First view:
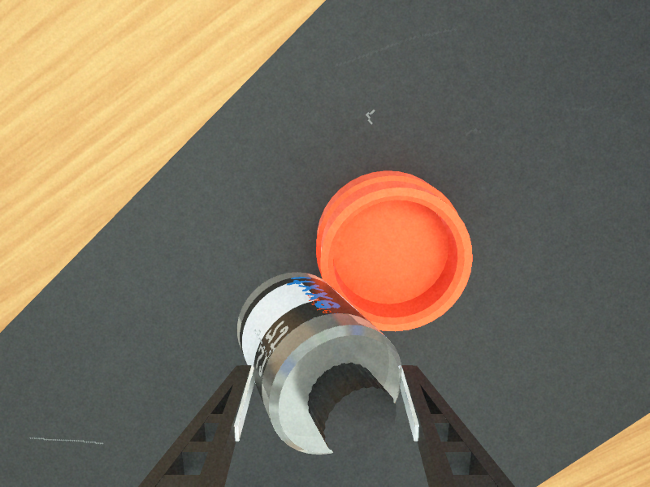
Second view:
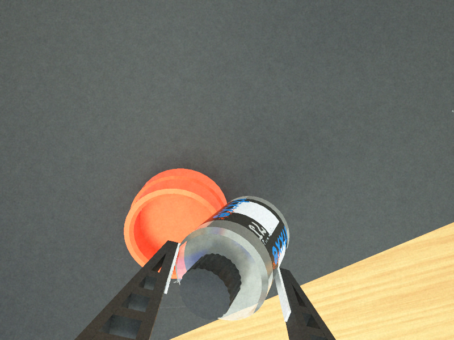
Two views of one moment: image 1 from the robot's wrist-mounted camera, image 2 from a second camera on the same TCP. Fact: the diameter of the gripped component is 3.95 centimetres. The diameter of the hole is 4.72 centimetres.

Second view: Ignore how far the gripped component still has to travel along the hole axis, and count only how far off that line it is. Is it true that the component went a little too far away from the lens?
No
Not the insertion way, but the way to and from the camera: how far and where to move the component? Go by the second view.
12.6 mm farther from the camera
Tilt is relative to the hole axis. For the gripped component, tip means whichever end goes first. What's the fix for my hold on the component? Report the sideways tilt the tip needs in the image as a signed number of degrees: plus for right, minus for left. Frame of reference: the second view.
-21°
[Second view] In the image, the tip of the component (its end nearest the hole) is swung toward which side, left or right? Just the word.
right
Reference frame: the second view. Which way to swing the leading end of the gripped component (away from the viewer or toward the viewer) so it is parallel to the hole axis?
toward
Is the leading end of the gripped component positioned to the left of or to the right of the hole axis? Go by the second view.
right
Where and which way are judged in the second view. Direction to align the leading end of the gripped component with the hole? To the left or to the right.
left
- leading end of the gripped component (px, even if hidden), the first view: (289, 321)
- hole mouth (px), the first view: (396, 262)
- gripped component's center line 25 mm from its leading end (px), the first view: (312, 353)
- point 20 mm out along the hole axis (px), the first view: (405, 282)
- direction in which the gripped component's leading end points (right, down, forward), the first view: [-0.36, -0.25, 0.90]
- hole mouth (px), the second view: (174, 235)
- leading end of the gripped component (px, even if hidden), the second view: (252, 230)
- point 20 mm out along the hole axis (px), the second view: (167, 255)
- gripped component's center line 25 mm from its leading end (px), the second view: (237, 250)
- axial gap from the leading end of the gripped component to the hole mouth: 9.4 mm
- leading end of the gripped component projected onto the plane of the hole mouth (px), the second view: (251, 222)
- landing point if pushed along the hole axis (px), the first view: (291, 310)
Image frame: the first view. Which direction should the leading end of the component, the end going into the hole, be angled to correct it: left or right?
right
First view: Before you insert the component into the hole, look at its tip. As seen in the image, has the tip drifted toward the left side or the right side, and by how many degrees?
The left side, 21 degrees
